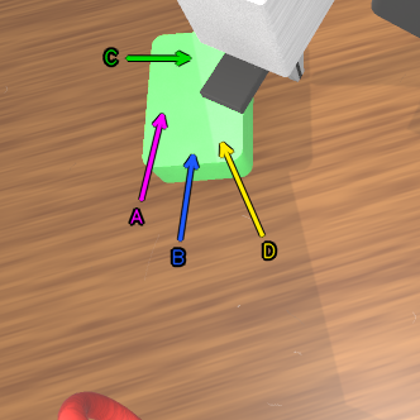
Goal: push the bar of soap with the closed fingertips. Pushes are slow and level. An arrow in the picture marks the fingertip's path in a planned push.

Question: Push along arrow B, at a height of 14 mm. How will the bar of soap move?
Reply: It slides along with almost no turn.
